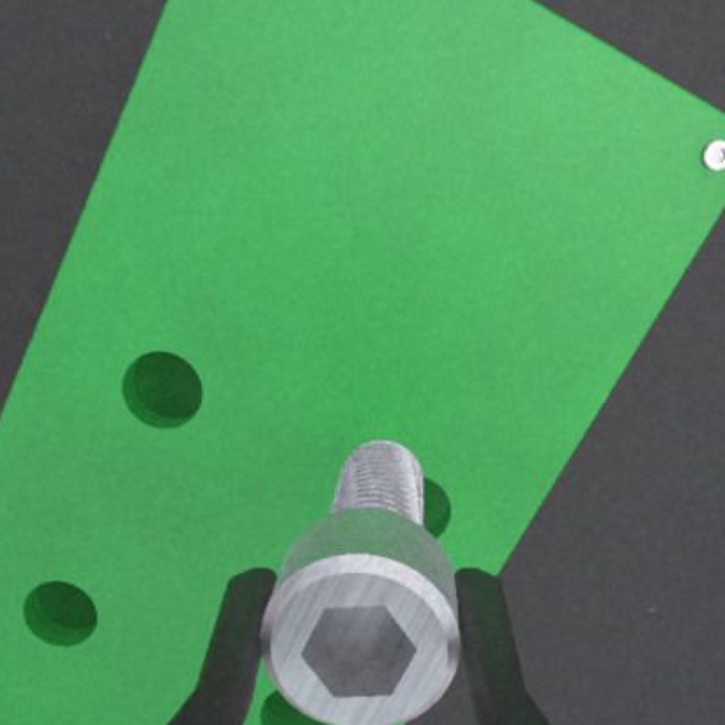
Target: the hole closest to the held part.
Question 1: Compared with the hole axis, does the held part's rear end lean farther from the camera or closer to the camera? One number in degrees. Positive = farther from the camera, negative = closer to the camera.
0
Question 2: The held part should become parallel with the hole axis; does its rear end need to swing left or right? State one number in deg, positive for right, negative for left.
2
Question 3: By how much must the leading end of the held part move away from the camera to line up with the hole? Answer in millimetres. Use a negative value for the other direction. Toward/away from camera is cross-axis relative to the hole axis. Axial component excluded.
12
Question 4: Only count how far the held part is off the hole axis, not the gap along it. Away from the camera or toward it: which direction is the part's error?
Toward the camera.
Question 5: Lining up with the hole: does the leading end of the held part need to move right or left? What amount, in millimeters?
4 mm right
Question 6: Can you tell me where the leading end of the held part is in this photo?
x=382, y=477
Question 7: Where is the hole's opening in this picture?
x=412, y=511
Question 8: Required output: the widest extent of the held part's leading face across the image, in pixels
79
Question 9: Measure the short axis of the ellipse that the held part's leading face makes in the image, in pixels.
74
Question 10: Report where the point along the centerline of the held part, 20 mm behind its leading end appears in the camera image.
x=374, y=535
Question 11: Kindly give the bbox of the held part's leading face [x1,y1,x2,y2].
[342, 439, 421, 513]
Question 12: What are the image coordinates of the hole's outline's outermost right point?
x=451, y=510
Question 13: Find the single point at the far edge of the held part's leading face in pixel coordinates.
x=383, y=513
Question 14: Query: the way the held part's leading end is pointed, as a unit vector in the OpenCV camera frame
[0.04, -0.28, 0.96]
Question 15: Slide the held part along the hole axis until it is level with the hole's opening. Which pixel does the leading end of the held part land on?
x=382, y=444
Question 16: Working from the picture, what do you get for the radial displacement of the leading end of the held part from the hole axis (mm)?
13
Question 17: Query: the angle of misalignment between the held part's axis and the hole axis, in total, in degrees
2
